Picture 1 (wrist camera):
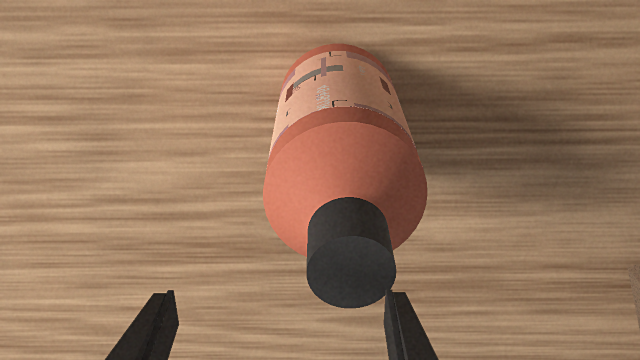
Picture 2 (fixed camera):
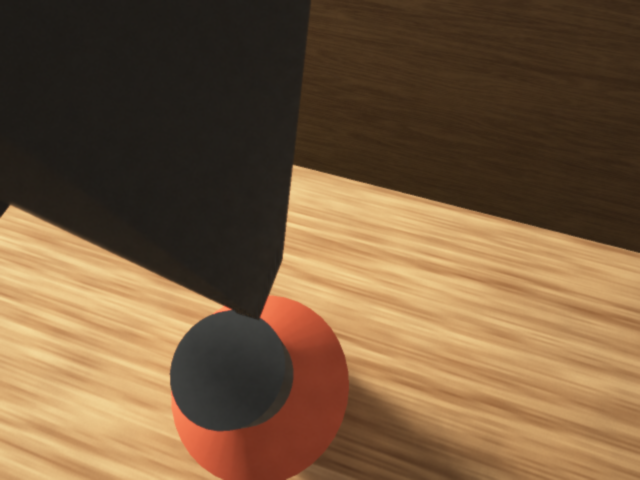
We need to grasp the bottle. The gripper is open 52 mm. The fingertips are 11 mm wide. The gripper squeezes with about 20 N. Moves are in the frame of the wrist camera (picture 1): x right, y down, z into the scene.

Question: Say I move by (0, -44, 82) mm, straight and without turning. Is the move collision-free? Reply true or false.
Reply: false

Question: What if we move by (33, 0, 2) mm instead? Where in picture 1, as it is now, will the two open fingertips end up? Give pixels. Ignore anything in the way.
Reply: (308, 303) and (512, 302)

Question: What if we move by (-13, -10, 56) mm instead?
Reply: (179, 241) and (327, 240)
